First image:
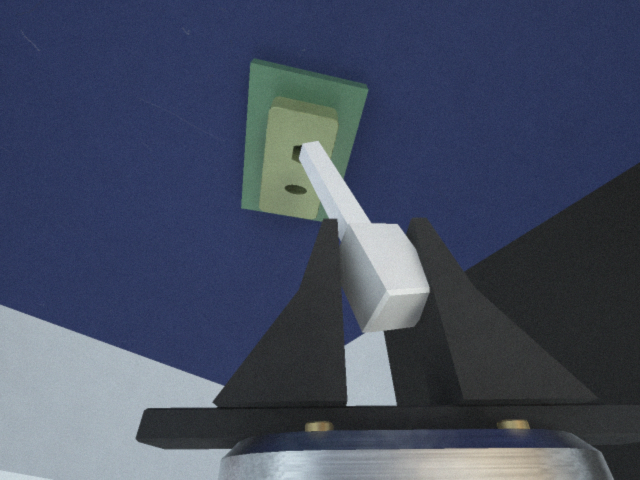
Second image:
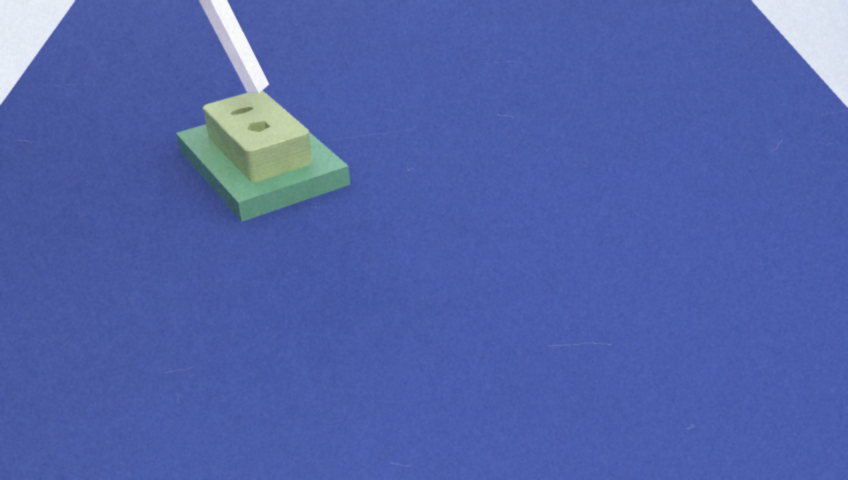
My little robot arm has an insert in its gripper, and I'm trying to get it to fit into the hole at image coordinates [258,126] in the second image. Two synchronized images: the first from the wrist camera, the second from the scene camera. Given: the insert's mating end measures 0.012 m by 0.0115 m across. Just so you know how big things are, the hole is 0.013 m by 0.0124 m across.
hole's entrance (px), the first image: (302, 154)
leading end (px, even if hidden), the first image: (310, 151)
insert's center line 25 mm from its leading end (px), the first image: (327, 180)
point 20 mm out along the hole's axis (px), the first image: (300, 170)
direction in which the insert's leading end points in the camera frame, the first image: [-0.30, -0.66, 0.69]
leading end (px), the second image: (258, 87)
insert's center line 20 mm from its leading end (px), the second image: (242, 56)
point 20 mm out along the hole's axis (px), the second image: (253, 93)
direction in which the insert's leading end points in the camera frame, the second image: [0.30, 0.70, 0.65]
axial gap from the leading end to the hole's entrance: 30.3 mm
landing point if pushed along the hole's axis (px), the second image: (266, 139)
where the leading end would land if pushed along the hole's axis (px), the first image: (311, 128)
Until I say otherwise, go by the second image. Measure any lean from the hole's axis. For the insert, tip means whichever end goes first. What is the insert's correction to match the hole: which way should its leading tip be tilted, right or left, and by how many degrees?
Left, 17 degrees
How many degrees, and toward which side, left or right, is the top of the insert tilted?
17 degrees, left
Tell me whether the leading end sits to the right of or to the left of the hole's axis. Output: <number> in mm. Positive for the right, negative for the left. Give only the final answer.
3.1
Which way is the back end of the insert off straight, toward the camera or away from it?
Toward the camera, by 5°.
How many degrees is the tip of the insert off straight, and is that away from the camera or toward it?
5°, away from the camera
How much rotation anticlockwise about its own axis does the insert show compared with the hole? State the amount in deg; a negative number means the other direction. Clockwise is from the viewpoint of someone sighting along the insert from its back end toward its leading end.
-3
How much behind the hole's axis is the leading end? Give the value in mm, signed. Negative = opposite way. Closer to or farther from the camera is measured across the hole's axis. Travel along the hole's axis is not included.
-15.9
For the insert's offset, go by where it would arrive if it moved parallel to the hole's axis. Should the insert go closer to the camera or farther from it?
Farther
